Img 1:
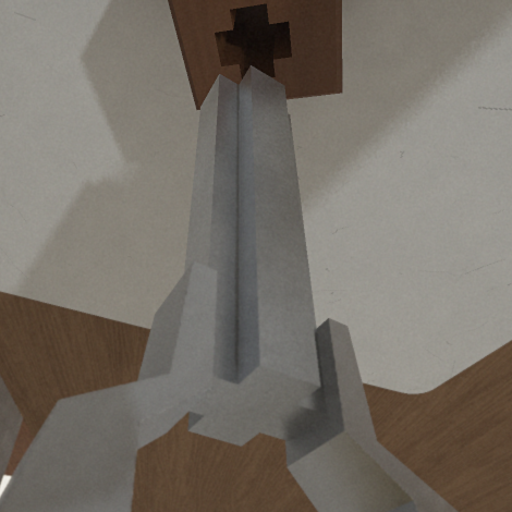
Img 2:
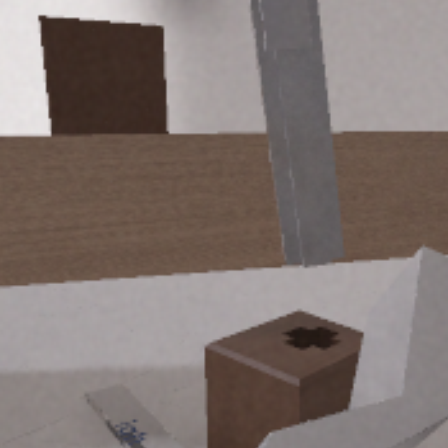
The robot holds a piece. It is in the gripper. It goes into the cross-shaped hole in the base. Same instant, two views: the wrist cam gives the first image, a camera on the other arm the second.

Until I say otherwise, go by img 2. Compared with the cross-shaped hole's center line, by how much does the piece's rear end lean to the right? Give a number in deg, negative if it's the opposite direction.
-8
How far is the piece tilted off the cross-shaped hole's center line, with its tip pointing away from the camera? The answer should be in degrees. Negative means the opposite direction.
0
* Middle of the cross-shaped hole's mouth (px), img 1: (253, 44)
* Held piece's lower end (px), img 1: (245, 110)
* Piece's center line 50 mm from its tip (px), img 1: (247, 227)
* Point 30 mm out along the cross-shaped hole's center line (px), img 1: (246, 101)
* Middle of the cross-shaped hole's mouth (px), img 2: (311, 337)
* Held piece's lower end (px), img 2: (314, 257)
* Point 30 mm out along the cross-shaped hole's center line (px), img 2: (313, 267)
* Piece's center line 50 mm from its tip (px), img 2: (298, 127)
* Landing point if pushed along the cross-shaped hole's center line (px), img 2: (312, 337)
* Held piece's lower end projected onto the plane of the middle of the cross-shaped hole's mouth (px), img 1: (253, 45)
